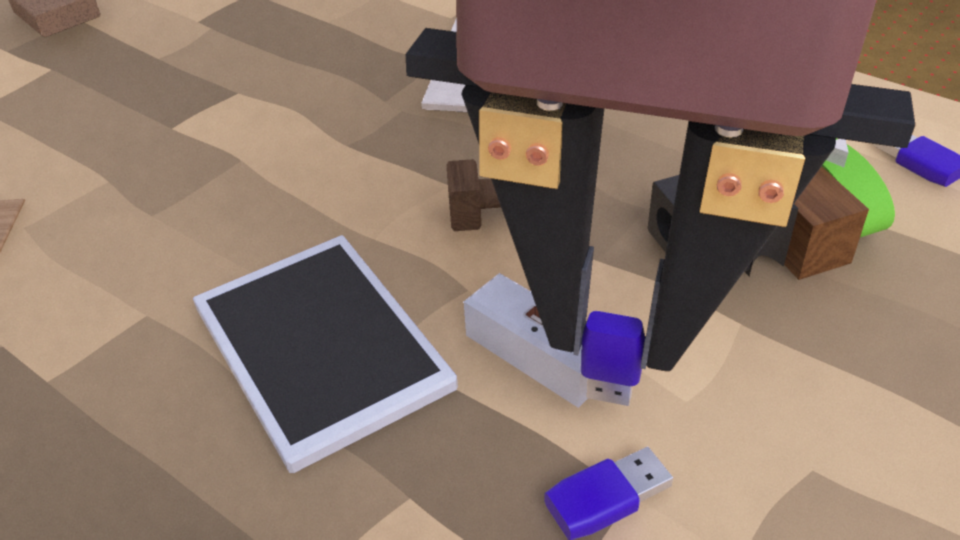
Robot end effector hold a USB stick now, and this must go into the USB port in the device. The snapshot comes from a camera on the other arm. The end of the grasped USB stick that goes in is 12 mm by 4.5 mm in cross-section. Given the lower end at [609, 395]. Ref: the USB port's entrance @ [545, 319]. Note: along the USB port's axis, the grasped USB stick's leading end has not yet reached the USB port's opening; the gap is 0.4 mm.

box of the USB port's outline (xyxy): [524, 305, 567, 334]
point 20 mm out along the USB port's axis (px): [546, 271]
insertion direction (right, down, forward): [0.04, 0.73, 0.68]
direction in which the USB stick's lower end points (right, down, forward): [0.07, 0.65, 0.76]
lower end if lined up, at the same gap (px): [545, 318]
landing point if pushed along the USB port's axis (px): [609, 396]
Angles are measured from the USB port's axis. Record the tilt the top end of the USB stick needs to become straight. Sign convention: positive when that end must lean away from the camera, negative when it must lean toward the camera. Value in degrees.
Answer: 6°
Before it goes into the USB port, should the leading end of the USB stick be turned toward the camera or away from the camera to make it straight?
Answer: toward
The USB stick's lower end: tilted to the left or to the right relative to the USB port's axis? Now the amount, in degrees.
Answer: 1° right
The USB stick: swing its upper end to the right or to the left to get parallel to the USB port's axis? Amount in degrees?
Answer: 1° right
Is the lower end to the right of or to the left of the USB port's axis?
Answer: right
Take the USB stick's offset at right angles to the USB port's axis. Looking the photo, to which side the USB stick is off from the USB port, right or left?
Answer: Right
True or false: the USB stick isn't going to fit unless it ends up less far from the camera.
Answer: False
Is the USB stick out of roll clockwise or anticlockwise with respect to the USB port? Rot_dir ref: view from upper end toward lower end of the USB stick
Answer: anticlockwise
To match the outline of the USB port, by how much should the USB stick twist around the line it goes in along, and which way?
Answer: Clockwise, 26°.
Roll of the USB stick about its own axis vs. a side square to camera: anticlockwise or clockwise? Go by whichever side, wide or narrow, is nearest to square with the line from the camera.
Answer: clockwise
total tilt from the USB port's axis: 6°
